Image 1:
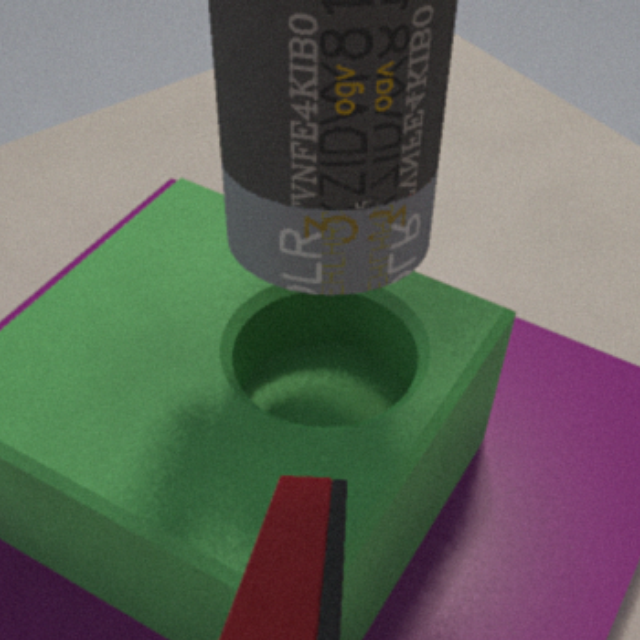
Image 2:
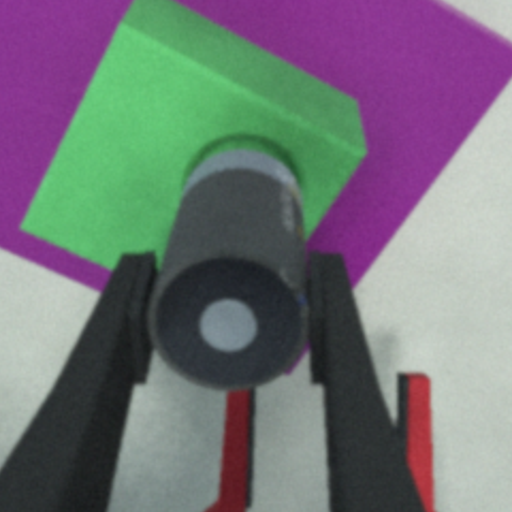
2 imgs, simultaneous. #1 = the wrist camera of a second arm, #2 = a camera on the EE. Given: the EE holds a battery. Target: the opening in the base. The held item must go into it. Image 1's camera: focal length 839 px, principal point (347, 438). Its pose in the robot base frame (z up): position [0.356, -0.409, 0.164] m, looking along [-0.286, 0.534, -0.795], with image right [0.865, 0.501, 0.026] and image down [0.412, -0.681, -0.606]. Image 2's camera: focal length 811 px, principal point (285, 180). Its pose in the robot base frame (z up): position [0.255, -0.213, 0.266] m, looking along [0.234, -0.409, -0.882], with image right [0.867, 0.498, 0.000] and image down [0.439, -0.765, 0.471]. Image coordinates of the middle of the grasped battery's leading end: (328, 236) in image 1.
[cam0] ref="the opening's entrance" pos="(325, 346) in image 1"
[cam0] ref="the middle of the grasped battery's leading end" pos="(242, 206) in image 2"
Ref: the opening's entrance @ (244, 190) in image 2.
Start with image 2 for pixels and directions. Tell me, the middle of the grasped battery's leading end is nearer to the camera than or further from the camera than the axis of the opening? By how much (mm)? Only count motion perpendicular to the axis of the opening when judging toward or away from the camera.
nearer, 6.0 mm
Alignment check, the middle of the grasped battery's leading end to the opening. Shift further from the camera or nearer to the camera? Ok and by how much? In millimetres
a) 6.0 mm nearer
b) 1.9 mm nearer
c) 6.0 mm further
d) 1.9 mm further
c
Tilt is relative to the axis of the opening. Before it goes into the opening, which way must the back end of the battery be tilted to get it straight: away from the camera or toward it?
The back end must be tilted 7.1° away from the camera.
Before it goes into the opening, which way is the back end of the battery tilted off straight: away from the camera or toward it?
The back end is tilted 7.1° toward the camera.
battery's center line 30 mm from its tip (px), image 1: (332, 47)
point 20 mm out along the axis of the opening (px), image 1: (326, 259)
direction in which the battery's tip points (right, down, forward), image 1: [-0.03, 0.70, 0.71]
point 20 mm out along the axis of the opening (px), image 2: (241, 225)
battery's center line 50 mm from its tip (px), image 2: (231, 296)
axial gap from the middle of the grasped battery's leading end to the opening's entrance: 19.6 mm
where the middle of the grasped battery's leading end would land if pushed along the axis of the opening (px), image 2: (245, 172)
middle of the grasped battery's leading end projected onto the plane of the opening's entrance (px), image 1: (328, 322)
